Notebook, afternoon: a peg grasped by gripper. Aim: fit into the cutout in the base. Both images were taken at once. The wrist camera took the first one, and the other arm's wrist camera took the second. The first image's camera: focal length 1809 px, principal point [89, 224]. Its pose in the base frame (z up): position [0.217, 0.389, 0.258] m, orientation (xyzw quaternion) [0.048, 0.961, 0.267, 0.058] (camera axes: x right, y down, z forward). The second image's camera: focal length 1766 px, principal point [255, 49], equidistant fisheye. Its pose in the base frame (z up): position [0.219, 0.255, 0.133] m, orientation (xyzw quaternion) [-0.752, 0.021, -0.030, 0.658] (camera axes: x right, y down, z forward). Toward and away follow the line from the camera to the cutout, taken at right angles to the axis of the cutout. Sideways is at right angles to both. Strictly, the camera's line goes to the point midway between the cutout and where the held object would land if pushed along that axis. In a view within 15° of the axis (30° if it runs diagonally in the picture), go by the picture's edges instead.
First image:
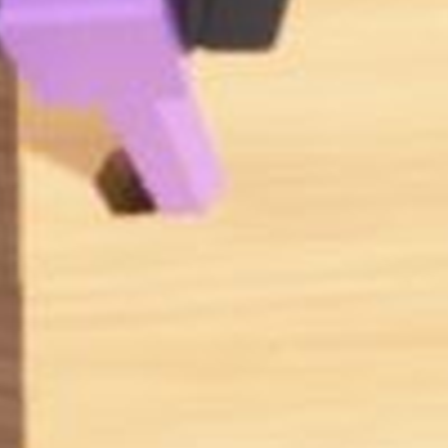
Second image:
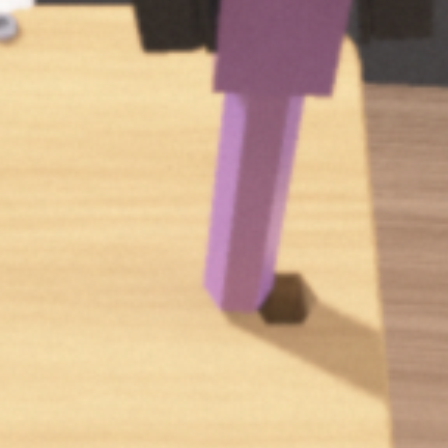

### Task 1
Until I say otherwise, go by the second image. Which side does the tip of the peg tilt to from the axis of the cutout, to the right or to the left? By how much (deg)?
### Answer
1° left
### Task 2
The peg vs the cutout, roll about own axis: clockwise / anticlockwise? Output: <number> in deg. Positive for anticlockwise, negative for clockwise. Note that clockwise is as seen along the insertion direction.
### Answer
-2
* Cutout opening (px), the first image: [132, 182]
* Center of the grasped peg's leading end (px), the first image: [184, 181]
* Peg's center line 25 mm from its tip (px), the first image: [158, 123]
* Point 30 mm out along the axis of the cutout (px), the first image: [97, 109]
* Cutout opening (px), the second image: [283, 298]
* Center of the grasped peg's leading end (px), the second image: [237, 285]
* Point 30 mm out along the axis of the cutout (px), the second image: [301, 183]
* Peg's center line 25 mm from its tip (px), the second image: [251, 189]
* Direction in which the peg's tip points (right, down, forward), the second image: [-0.08, 0.61, 0.79]
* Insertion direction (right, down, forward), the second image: [-0.06, 0.61, 0.79]
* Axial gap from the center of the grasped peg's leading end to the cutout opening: 0.2 cm
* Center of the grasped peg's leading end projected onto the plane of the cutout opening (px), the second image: [236, 292]
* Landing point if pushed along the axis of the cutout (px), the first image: [186, 186]
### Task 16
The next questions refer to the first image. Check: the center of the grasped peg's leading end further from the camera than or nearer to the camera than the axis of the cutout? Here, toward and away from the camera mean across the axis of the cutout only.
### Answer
Nearer
